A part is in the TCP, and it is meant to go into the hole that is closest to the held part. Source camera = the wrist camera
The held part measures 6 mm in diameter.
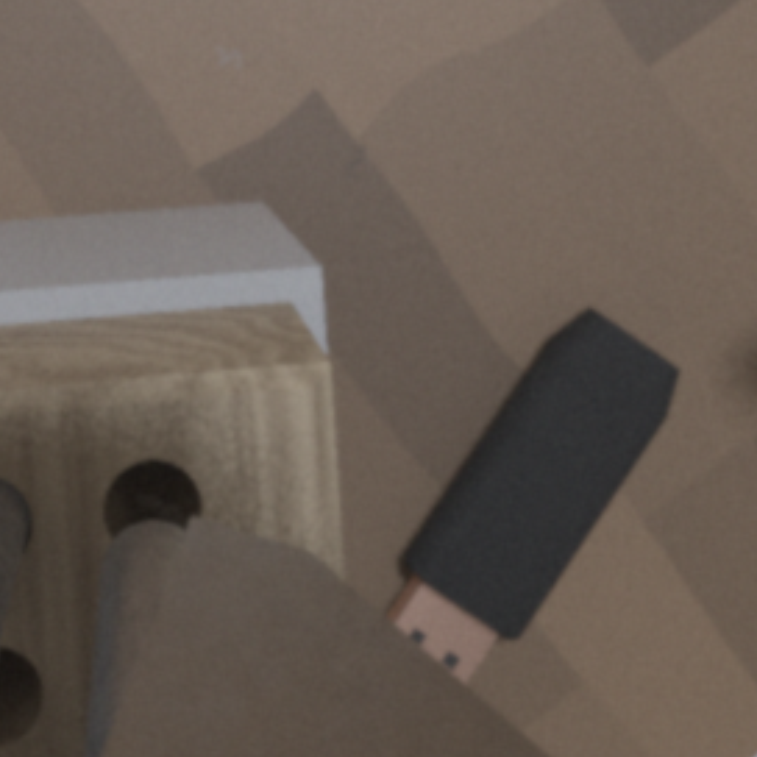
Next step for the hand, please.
It's lined up and straight, so push it straight in.
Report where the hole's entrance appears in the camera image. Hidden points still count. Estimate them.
(152, 509)
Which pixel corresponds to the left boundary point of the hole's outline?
(102, 512)
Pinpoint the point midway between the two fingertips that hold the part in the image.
(188, 715)
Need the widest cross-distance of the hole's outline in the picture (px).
101 px
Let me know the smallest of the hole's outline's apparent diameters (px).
98 px
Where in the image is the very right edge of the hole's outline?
(202, 507)
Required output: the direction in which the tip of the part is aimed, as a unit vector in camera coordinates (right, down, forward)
[-0.10, 0.02, 1.00]
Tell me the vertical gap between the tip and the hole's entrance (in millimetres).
13 mm
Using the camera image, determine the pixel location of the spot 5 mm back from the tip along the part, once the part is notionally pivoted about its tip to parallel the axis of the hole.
(153, 597)
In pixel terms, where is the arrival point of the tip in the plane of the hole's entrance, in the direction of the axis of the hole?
(151, 507)
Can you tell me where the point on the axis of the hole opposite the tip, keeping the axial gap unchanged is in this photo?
(154, 570)
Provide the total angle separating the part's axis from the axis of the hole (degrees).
0.2 degrees
